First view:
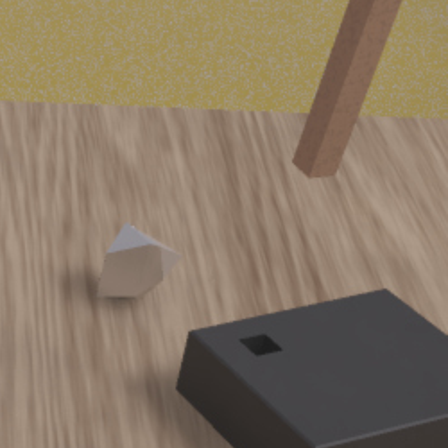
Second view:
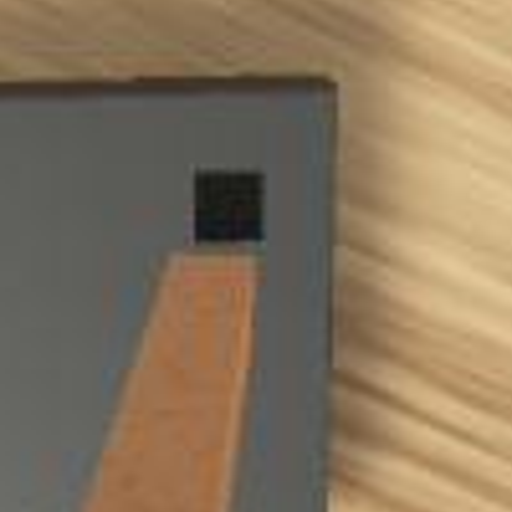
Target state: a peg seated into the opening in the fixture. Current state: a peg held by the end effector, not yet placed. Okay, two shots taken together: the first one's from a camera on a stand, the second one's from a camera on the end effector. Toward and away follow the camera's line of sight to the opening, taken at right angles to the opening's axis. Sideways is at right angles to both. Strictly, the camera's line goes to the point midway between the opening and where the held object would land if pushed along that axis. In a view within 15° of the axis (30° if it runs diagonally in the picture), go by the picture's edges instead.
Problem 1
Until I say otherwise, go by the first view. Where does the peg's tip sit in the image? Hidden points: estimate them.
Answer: (313, 170)
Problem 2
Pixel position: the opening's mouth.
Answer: (260, 344)
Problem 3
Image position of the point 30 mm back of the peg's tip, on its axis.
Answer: (357, 50)
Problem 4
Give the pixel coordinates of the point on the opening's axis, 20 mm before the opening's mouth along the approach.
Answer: (278, 279)
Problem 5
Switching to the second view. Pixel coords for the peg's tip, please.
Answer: (212, 293)
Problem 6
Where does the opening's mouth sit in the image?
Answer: (228, 207)
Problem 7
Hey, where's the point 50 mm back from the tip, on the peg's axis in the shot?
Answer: (165, 497)
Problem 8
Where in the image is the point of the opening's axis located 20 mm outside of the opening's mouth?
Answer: (230, 236)
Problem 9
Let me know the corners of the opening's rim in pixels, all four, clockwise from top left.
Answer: (193, 172), (263, 171), (263, 241), (194, 242)
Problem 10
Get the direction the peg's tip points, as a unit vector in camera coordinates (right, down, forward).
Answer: [0.10, -0.45, 0.89]
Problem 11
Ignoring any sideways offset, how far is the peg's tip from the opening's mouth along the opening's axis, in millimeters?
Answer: 51.6 mm
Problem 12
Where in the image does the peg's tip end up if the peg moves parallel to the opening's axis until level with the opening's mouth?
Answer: (211, 203)
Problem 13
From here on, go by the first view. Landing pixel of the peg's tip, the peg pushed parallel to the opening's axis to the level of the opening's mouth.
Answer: (264, 349)
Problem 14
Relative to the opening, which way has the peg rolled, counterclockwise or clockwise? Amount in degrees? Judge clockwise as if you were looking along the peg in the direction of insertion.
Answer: clockwise, 1°
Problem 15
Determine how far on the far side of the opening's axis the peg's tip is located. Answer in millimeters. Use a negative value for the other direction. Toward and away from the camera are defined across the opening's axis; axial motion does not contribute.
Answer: -1.9
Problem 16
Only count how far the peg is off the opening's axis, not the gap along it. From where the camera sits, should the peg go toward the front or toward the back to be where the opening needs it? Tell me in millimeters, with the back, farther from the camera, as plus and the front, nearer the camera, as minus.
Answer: +1.9 mm
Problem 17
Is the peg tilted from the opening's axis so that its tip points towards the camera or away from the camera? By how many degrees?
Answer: away, 1°
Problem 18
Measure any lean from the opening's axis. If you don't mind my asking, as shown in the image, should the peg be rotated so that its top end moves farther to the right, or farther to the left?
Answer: Its top end should move 5° farther to the left.
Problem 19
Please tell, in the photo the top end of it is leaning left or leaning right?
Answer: right
